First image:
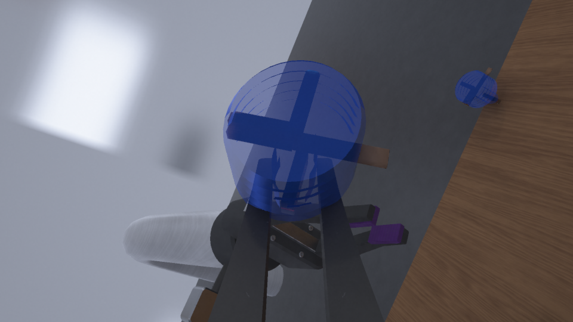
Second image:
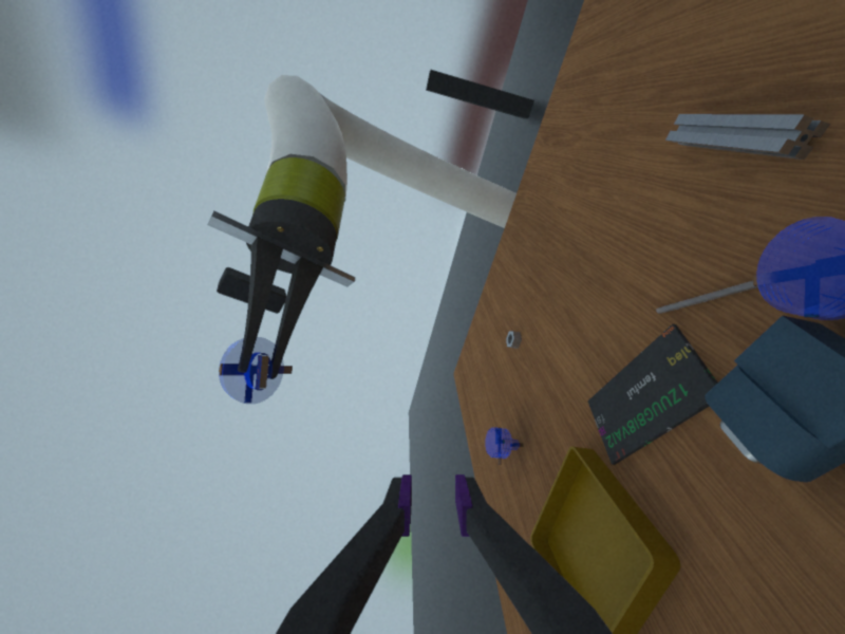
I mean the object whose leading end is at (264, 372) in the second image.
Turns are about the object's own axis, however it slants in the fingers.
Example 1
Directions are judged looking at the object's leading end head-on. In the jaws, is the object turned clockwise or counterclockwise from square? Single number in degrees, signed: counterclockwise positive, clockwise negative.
14
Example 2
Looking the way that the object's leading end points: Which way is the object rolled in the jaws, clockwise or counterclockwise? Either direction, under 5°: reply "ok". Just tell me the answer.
Clockwise
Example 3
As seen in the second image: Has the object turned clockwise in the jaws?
No
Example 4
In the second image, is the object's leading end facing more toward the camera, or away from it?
Toward
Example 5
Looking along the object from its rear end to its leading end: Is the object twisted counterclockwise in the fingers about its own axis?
No
